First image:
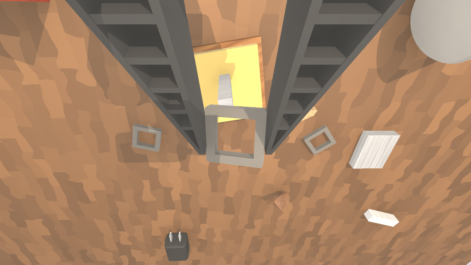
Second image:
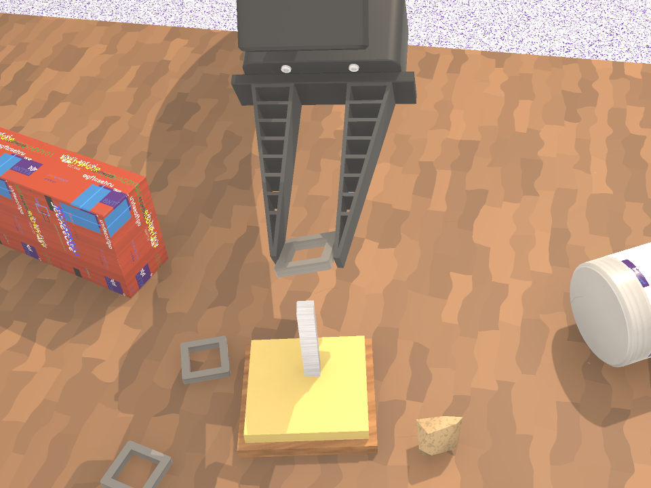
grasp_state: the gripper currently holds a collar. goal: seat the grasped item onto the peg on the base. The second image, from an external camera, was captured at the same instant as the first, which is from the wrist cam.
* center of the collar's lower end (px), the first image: (236, 134)
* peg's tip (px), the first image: (225, 105)
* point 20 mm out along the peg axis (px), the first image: (226, 121)
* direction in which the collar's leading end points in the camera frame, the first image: [0.22, -0.33, 0.92]
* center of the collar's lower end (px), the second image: (309, 258)
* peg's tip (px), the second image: (305, 307)
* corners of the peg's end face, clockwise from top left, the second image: (296, 301), (313, 300), (313, 313), (296, 314)
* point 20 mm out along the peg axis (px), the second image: (302, 279)
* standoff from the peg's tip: 34.3 mm
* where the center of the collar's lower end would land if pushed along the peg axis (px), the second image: (314, 306)
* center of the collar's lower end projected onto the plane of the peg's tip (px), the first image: (233, 103)

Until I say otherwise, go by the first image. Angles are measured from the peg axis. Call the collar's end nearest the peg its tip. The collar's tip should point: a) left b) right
a

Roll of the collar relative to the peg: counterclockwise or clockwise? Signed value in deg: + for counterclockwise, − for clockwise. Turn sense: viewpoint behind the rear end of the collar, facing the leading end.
-8.4

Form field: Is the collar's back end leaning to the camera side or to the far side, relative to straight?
The back end leans 13.5° to the camera side.

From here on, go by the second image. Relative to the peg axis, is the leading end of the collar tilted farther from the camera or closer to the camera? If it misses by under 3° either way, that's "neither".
closer

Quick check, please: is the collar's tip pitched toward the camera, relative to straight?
Yes
